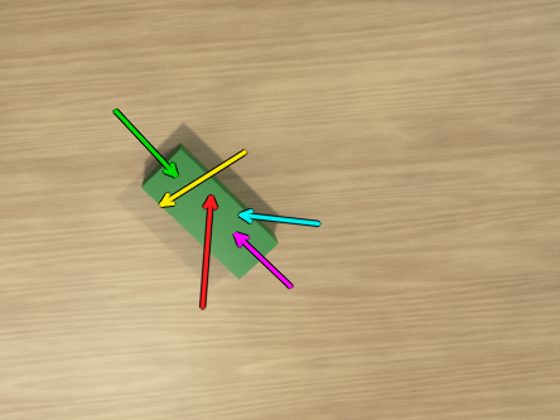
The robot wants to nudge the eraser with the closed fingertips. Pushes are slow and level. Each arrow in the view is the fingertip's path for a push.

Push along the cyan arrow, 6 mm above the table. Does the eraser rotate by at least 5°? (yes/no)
yes
